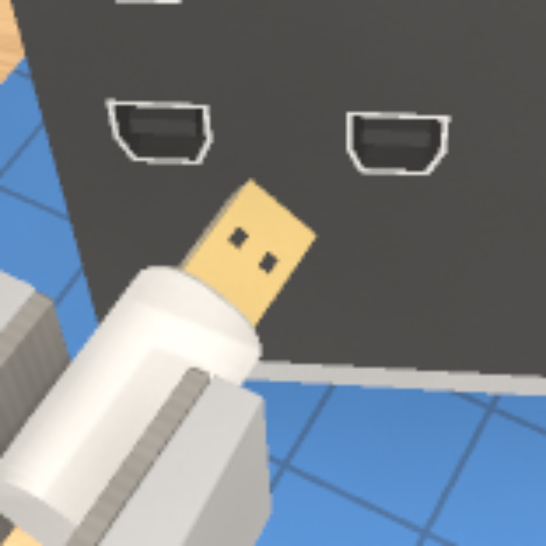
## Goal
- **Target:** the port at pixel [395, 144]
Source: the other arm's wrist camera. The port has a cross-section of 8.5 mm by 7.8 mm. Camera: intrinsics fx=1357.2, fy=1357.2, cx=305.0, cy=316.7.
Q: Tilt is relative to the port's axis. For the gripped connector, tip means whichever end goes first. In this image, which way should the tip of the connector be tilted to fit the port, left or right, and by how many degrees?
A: Left, 25 degrees

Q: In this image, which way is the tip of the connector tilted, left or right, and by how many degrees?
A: Right, 25 degrees

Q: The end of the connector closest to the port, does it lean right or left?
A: It leans right.

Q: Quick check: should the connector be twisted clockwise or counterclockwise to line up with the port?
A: counterclockwise

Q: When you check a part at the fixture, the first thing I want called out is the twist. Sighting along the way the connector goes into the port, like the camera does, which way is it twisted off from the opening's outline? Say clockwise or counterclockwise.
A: clockwise

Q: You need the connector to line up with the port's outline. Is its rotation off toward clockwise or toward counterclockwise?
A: It's off toward clockwise.

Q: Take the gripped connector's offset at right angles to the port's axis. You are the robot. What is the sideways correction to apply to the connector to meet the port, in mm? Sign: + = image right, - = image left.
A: +12 mm

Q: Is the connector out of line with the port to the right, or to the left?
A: left

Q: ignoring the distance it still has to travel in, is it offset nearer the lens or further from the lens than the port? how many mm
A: further from the lens, 1 mm

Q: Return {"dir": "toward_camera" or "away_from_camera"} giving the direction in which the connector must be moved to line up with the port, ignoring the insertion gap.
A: {"dir": "toward_camera"}
